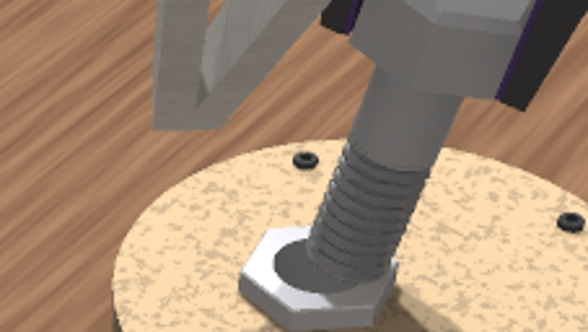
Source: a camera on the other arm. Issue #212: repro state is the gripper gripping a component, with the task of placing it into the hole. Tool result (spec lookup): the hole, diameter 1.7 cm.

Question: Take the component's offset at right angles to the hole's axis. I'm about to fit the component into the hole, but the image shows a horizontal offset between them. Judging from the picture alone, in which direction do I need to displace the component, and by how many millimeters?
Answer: Left, 4.5 mm.
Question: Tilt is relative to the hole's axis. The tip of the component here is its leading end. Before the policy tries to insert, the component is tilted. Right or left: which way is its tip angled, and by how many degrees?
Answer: Left, 12 degrees
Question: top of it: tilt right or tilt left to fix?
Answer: left
